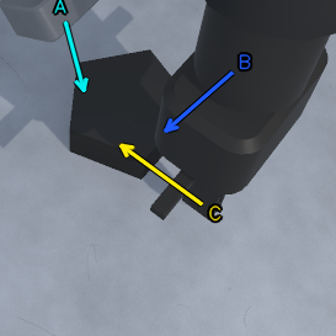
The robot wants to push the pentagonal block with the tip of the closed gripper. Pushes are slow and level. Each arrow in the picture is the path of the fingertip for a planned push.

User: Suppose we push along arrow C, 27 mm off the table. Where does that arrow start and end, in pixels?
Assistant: From [201, 203] to [121, 145]

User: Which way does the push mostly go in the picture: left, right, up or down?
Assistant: left

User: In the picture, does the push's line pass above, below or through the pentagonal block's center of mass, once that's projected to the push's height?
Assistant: Below it

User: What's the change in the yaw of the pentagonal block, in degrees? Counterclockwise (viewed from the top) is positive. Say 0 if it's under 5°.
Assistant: -21
